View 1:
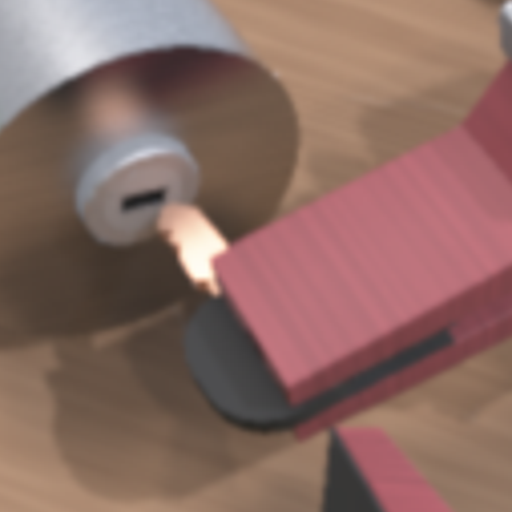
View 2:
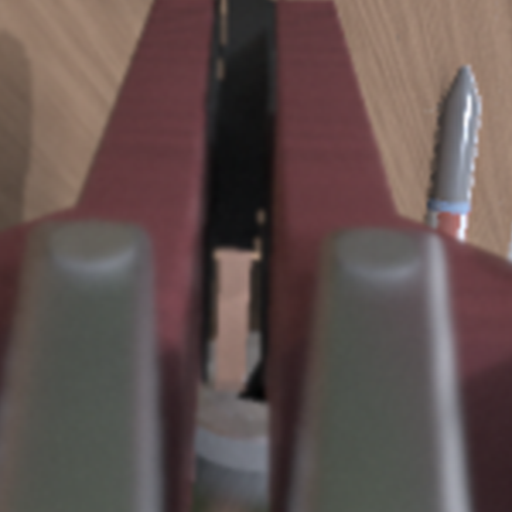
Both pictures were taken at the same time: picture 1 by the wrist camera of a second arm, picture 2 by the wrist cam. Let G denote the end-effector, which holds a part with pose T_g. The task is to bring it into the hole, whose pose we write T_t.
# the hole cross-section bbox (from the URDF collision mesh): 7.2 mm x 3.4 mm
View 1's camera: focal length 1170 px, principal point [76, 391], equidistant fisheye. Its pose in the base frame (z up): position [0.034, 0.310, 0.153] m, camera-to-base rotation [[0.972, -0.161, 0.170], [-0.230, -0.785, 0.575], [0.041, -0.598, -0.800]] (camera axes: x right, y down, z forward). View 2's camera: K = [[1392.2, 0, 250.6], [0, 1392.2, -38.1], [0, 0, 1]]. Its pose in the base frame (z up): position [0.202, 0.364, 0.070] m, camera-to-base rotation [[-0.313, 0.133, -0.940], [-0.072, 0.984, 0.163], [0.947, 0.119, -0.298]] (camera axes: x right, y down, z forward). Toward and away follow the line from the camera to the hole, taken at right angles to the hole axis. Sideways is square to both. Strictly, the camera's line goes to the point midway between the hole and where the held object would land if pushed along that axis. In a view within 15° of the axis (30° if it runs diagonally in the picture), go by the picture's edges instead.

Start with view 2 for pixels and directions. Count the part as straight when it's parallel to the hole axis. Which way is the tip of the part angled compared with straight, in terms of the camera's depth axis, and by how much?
Away from the camera, 4°

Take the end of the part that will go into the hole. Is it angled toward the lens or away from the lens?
Away from the lens

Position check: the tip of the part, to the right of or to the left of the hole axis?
Left

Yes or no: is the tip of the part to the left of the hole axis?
Yes

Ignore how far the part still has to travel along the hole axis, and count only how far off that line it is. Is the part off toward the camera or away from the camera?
toward the camera

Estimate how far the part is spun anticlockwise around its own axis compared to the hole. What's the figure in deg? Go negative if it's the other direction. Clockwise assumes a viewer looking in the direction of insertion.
18

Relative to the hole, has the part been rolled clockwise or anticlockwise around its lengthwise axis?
Anticlockwise
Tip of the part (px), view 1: [168, 212]
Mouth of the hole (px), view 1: [143, 199]
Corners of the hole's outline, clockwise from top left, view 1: [122, 196], [167, 185], [164, 202], [120, 213]
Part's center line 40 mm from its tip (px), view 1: [314, 405]
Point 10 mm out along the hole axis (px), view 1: [172, 245]
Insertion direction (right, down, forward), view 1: [-0.37, -0.75, 0.54]
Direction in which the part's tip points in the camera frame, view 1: [-0.43, -0.71, 0.56]
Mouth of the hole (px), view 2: [263, 382]
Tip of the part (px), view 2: [229, 384]
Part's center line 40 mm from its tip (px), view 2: [246, 9]
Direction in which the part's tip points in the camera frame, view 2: [-0.04, 0.93, 0.37]
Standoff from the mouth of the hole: 1.5 mm
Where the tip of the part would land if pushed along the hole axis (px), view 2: [229, 397]
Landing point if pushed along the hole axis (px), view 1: [164, 205]
